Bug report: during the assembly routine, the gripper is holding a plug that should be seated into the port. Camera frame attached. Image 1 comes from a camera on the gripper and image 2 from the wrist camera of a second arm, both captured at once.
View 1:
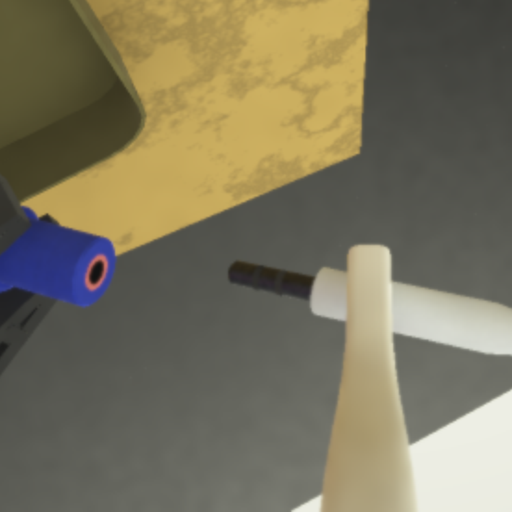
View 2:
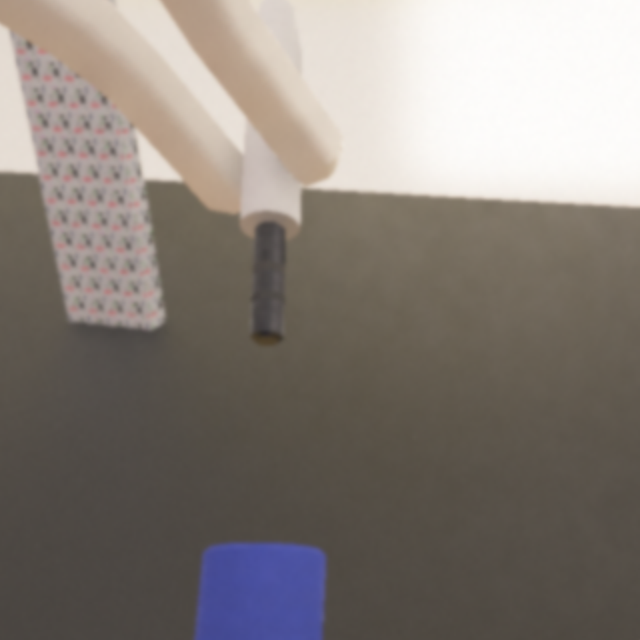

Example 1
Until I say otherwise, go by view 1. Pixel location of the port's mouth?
[96, 272]

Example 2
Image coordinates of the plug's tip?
[231, 271]

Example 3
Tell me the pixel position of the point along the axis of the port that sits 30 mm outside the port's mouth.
[274, 321]

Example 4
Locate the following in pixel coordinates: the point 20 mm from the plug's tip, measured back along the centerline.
[360, 299]

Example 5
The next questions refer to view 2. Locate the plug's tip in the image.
[266, 341]

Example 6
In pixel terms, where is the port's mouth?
[265, 550]

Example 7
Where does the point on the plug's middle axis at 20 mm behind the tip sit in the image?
[271, 181]

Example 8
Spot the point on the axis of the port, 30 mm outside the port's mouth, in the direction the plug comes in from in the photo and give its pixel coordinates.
[287, 253]

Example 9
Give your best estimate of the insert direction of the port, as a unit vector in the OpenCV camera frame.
[0.00, 0.94, -0.33]

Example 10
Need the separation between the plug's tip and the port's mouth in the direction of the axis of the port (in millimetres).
22

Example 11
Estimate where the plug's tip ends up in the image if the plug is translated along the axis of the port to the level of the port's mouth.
[249, 556]

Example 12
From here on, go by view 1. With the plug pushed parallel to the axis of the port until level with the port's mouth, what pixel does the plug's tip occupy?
[102, 237]

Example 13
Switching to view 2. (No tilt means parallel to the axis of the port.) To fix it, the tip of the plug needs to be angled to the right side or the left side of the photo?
It needs to be angled to the left side.

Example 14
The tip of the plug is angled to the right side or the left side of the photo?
It is angled to the right side.

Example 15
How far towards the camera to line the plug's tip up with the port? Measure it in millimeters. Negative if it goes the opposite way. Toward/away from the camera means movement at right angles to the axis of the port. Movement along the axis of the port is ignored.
5

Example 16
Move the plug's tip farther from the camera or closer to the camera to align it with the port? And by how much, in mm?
5 mm closer

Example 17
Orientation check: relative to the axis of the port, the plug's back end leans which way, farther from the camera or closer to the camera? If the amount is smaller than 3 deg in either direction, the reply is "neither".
neither

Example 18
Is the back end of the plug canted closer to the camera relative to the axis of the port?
no

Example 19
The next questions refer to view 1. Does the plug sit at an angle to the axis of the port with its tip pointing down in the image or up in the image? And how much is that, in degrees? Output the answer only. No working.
2 deg down

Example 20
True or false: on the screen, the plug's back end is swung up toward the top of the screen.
True
